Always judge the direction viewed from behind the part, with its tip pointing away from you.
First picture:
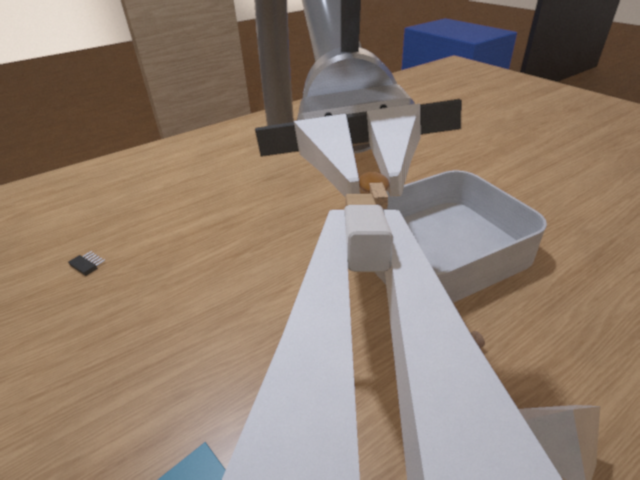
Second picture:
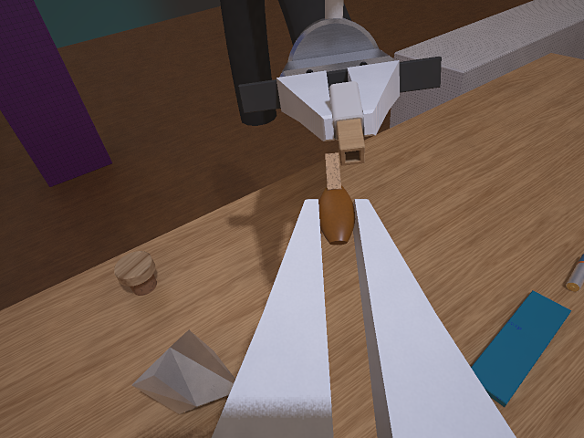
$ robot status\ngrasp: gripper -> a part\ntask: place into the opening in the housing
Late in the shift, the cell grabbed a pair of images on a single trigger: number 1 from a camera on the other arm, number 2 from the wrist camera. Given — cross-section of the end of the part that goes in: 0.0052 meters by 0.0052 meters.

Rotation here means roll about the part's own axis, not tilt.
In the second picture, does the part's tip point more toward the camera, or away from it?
away
